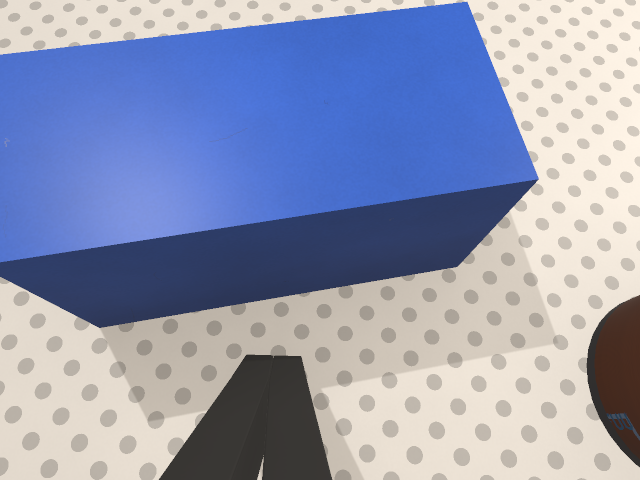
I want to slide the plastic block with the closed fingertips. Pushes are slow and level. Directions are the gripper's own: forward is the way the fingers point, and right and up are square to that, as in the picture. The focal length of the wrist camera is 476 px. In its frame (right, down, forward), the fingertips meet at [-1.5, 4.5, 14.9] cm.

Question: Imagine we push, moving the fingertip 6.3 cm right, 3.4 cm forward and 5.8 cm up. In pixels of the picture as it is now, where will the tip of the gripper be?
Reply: [453, 201]

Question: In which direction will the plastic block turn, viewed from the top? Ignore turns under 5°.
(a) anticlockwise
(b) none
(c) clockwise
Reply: a

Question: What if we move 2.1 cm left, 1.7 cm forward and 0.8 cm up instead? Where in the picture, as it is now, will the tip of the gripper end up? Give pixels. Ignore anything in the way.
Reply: [216, 340]

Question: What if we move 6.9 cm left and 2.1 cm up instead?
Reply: [47, 314]

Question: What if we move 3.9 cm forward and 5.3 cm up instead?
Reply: [285, 207]
